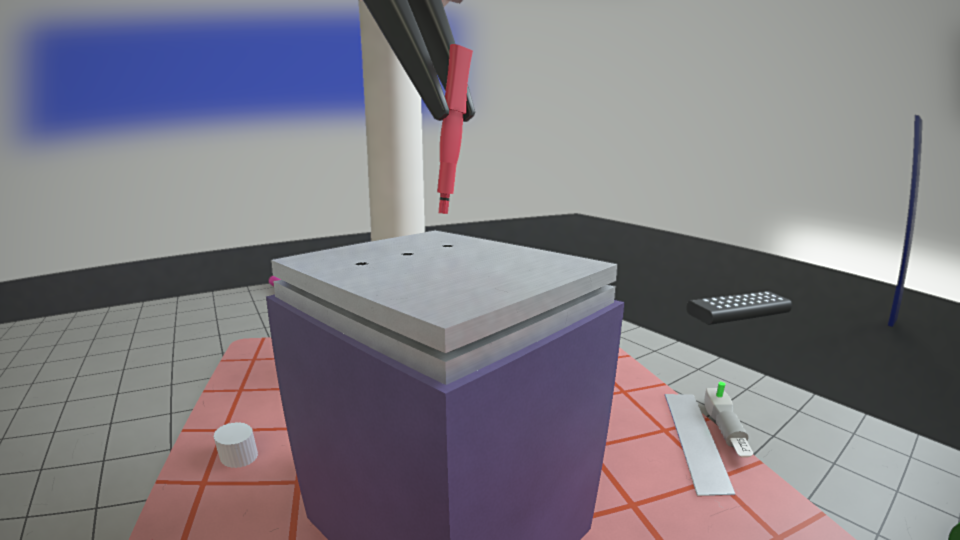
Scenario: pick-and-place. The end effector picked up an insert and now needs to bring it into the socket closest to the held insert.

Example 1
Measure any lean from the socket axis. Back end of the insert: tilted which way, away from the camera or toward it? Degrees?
Away from the camera, 6°
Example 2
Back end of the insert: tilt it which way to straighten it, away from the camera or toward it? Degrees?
Toward the camera, 6°
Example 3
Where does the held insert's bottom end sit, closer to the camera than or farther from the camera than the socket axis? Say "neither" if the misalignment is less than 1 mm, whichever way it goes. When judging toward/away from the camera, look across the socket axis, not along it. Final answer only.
farther
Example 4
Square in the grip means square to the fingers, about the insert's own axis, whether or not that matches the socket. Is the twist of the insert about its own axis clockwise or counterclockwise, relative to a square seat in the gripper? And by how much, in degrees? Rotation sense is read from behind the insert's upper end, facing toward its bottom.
Can't tell exactly from this view: somewhere between 21 deg clockwise and 28 deg counterclockwise. A closer look or another angle would help.
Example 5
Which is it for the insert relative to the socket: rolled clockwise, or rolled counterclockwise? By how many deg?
Hard to tell from this view: somewhere between 11 deg clockwise and 38 deg counterclockwise. A closer look or another angle would help.
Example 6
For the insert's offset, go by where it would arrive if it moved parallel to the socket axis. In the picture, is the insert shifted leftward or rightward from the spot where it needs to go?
It's shifted leftward.
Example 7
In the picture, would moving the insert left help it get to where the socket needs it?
No
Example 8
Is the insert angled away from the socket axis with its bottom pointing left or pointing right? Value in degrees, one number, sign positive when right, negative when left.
-6
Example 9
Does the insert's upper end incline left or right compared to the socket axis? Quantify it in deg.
6 deg right
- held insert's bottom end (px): (443, 213)
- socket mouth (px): (447, 246)
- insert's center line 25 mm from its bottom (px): (449, 149)
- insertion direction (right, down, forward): [-0.01, 0.97, 0.25]
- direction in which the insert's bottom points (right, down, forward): [-0.11, 0.98, 0.15]
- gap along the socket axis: 12.1 mm
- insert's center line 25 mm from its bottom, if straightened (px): (443, 148)
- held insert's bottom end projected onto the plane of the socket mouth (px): (443, 244)
